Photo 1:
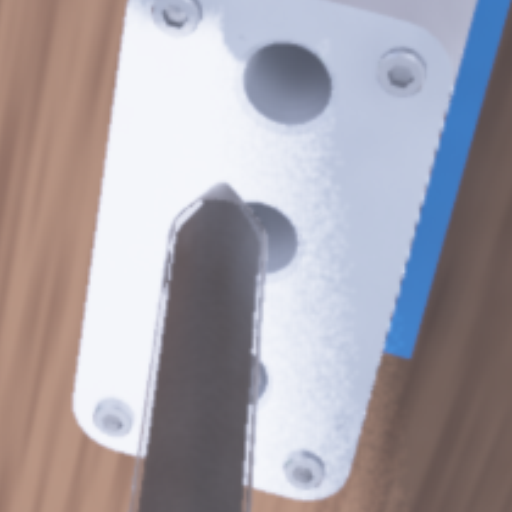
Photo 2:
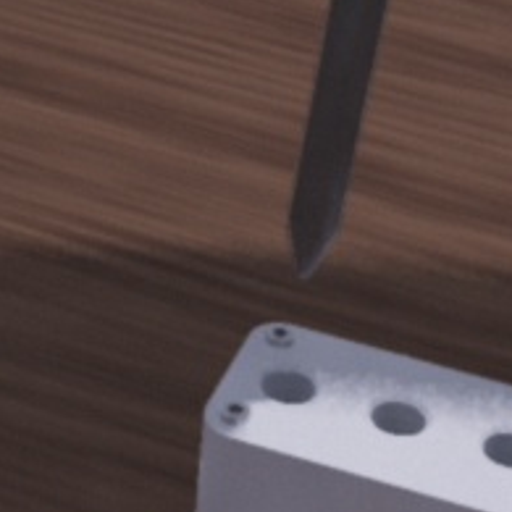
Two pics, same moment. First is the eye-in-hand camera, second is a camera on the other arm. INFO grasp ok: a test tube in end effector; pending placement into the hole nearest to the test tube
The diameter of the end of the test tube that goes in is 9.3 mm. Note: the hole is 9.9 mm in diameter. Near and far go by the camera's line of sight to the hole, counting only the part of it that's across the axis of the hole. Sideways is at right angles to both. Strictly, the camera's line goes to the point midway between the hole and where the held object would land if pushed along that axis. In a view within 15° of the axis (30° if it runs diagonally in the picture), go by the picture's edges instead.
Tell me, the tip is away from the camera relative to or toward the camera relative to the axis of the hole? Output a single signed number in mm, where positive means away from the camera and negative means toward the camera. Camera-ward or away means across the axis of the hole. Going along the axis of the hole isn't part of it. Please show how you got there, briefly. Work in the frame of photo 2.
Photo 2: tip at (302,276), hole at (289,384)
Photo 1: tip at (222,191), hole at (285,87)
Let g be the gap along the axis, d the offset away from photo 2's camera, and s the offset to the right in photo 2
s ≈ -0.2 mm
In photo 2 it looks 17.8 mm out along the axis: 0.8 g + 0.6 d = 17.8
In photo 1 it looks -1.4 mm across the axis (right is positive): 0.91 d + 0.42 s = -1.4
Solving: g = 23.3 mm, d = -1.4 mm
Final answer: -1.4

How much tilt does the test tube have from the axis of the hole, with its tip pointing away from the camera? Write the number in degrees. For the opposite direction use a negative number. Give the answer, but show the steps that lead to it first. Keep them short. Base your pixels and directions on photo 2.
Tip at (302,276)
30 mm back along its center line: (339,94)
If it were straight, that would be at (324,105)
The difference has a component of 16.1 px away from the camera
At about 3.09 px/mm, that's 16.1 / 3.09 = 5.2 mm
Its tail end leans asin(5.2 / 30) = 10° that way, so its tip points toward the camera
Final answer: -10

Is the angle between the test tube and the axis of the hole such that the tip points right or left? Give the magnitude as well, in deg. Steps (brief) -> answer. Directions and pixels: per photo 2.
Tip at (302,276)
30 mm back along its center line: (339,94)
If it were straight, that would be at (324,105)
The difference has a component of 13.5 px right
At about 6.59 px/mm, that's 13.5 / 6.59 = 2.0 mm
Its tail end leans asin(2.0 / 30) = 4° that way, so its tip points left
Final answer: Left, 4 degrees
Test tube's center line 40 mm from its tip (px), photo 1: (194,472)
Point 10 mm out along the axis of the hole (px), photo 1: (266,130)
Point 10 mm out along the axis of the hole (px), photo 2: (295,337)
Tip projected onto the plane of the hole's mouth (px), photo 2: (287,388)
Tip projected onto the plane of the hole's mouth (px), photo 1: (272,85)

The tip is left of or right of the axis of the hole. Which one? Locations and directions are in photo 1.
Left

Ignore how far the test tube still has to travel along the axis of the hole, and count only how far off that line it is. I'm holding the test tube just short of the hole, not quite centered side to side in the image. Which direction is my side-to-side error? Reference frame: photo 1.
Leftward.
